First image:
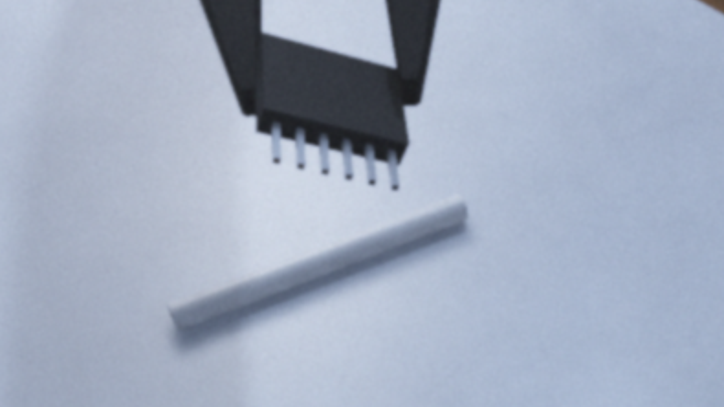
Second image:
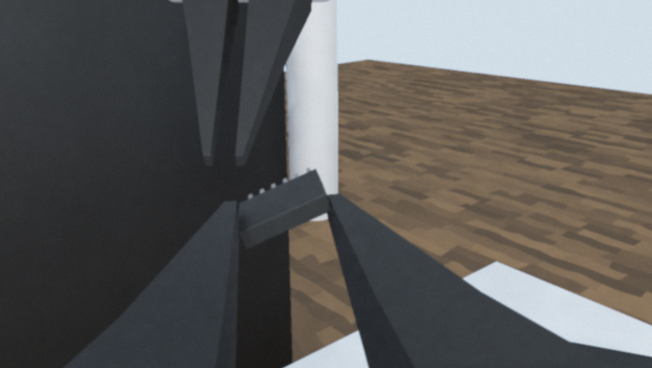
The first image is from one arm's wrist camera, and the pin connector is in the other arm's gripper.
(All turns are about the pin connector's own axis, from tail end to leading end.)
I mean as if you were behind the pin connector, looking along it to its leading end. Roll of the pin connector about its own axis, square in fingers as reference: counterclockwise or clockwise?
Counterclockwise
